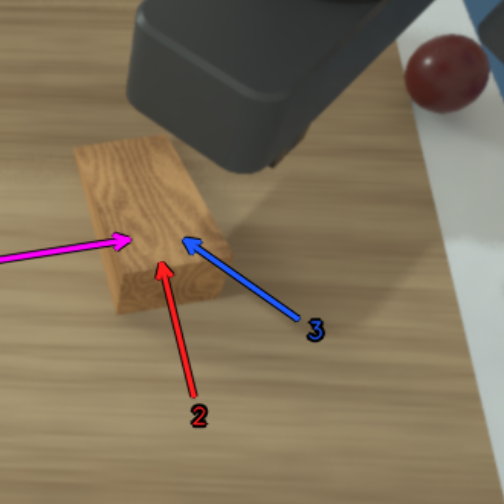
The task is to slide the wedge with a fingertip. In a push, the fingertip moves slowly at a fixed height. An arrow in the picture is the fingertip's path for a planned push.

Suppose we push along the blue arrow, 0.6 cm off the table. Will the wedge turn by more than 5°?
No
